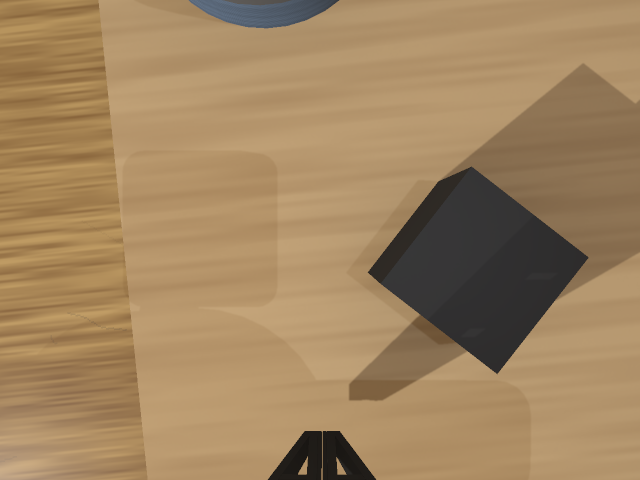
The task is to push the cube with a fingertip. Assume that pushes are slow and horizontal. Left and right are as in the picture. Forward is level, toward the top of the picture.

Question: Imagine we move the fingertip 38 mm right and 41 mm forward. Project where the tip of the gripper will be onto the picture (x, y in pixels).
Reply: (465, 282)

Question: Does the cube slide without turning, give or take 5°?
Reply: No
